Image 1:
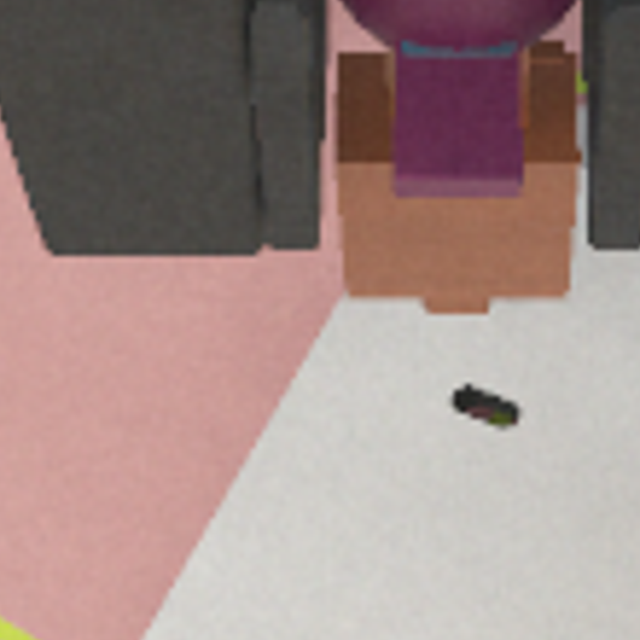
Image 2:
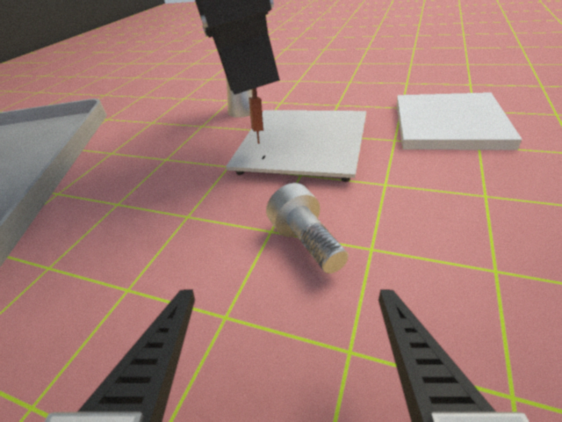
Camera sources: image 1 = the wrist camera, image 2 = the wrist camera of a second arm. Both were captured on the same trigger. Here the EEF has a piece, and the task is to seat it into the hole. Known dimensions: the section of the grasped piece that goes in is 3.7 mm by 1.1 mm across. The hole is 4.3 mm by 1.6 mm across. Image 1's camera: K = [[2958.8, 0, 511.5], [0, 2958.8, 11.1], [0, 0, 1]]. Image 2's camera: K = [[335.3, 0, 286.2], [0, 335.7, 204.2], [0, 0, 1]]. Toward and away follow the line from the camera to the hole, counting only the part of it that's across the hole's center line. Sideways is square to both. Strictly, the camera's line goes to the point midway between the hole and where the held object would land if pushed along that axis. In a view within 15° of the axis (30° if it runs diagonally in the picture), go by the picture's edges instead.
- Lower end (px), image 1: (456, 306)
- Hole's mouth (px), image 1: (485, 407)
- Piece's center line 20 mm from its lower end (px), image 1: (457, 151)
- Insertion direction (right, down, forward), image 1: [0.25, 0.55, 0.80]
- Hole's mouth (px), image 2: (263, 157)
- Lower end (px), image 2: (258, 143)
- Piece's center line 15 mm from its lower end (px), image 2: (256, 116)
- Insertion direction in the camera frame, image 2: [0.11, 0.76, 0.64]
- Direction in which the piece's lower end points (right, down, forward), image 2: [0.05, 0.92, 0.40]
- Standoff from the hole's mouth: 9.4 mm
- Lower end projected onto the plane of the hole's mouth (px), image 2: (261, 157)
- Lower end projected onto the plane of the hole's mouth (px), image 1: (499, 383)
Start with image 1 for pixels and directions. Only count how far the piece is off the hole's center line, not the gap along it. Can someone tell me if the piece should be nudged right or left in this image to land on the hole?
It should be nudged left.
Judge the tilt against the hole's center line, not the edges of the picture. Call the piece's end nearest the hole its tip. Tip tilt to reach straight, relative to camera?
13.0° toward the camera.
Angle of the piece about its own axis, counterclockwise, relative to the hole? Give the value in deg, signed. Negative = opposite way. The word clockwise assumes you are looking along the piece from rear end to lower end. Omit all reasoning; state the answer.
28.0
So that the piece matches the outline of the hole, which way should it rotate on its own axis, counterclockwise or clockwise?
Clockwise
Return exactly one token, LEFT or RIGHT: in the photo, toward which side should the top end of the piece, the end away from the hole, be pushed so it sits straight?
LEFT
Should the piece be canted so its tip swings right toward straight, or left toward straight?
Right
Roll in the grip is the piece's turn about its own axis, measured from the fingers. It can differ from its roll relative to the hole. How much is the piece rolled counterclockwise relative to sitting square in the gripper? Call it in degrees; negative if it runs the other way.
0.0
